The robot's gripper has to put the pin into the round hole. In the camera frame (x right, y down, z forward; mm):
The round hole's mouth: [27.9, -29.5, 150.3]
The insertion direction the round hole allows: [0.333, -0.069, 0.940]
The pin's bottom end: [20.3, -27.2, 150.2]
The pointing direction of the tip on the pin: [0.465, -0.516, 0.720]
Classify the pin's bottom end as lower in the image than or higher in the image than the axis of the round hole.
lower
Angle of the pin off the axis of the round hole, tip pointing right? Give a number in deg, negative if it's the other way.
11
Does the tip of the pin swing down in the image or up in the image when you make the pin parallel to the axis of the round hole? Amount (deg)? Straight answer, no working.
down, 27°
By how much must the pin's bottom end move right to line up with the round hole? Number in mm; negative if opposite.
7
